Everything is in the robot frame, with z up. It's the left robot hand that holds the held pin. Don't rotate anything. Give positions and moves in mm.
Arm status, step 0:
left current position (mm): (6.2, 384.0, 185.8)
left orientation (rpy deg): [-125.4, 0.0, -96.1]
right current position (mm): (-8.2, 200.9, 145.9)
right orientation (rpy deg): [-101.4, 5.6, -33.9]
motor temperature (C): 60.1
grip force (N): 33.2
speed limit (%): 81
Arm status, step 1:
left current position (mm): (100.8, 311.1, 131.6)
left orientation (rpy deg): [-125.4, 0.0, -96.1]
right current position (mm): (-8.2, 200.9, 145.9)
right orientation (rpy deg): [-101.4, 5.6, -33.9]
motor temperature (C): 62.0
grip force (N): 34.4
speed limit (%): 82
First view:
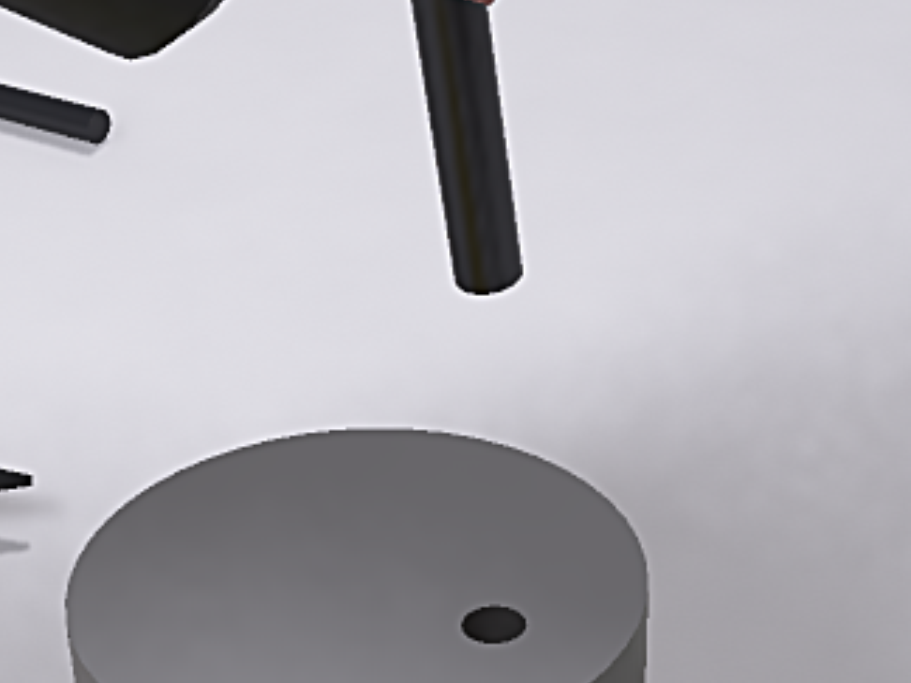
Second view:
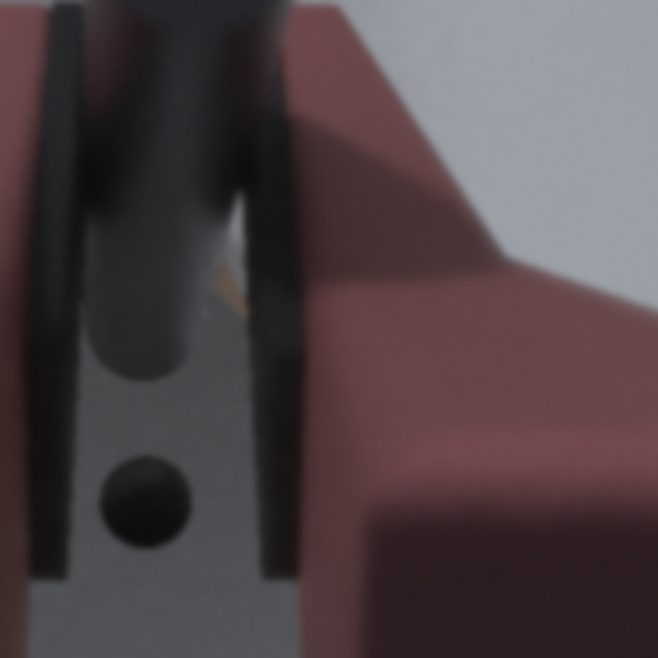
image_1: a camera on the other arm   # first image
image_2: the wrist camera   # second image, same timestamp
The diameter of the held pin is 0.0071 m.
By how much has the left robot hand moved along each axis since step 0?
(94.6, -72.9, -54.2)

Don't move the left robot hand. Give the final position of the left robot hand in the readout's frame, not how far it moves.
(100.8, 311.1, 131.6)

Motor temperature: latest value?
62.0 C
